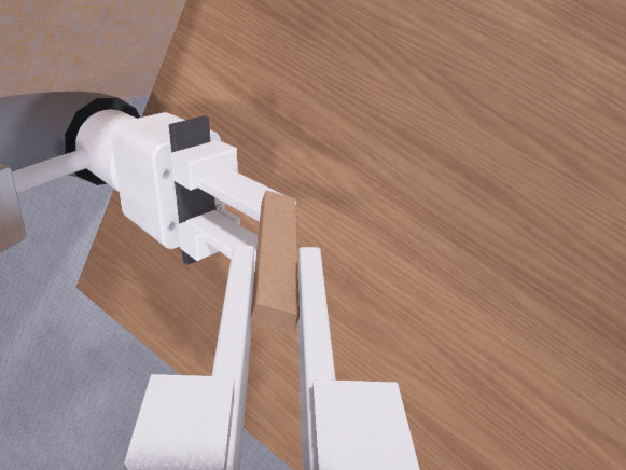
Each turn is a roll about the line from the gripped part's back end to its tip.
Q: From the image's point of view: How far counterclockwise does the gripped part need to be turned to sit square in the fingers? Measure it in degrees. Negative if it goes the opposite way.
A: +17
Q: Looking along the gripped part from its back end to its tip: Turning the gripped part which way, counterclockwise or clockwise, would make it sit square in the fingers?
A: Counterclockwise
